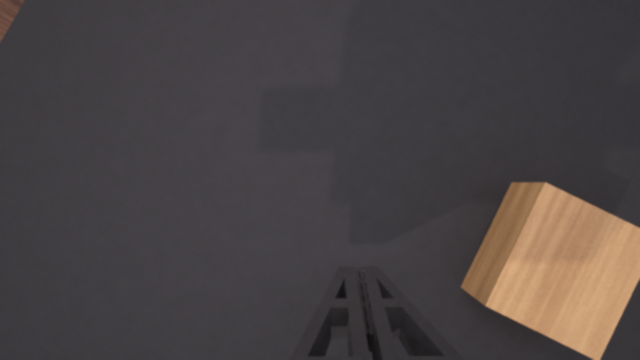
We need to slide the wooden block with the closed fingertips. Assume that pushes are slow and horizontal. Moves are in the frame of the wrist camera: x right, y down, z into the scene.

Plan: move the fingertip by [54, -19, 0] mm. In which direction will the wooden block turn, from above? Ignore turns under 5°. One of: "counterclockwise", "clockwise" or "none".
clockwise

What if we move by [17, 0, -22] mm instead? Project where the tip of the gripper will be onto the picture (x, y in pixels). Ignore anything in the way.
[436, 298]

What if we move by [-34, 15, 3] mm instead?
[246, 320]

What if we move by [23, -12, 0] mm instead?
[434, 235]

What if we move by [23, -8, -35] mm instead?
[486, 281]

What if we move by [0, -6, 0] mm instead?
[358, 256]
